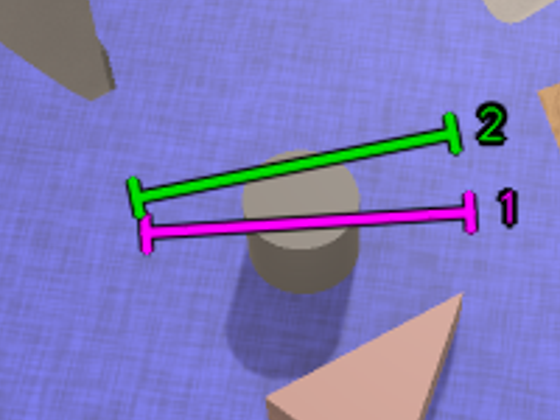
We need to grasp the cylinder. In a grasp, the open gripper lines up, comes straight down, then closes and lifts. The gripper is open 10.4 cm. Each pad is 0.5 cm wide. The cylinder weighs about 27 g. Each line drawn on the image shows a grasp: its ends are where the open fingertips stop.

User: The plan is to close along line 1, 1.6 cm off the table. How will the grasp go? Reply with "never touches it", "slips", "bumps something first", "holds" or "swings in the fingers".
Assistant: holds
